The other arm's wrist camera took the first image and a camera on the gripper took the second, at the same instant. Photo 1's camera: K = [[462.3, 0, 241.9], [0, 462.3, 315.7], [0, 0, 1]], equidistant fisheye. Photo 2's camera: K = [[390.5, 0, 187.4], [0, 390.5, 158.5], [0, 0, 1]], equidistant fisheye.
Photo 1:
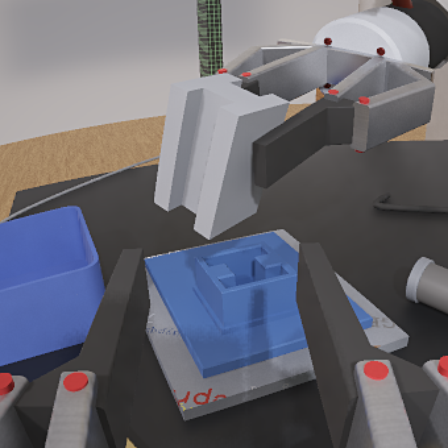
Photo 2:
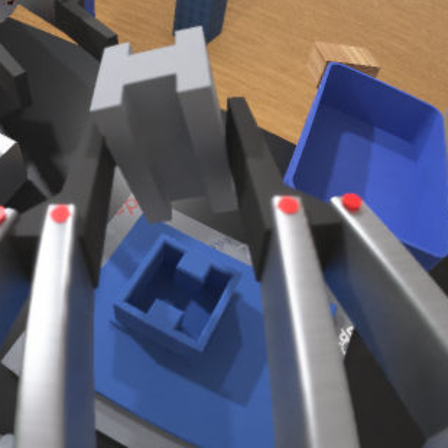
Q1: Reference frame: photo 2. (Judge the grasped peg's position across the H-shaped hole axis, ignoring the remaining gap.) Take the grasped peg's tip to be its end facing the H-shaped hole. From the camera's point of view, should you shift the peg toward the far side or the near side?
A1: The near side
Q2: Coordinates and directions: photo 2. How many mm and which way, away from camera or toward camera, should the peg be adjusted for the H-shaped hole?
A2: 26.2 mm toward the camera.
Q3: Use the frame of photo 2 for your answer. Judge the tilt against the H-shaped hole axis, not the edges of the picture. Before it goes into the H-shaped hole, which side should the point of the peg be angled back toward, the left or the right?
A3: It should be angled back toward the left.
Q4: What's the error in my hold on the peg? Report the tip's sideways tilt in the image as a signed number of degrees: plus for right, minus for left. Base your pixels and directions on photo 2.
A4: 19°
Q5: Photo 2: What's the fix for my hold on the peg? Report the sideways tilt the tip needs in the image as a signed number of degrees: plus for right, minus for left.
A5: -19°
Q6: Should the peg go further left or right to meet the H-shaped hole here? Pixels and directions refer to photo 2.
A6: right
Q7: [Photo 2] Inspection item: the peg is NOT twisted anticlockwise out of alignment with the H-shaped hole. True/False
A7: False
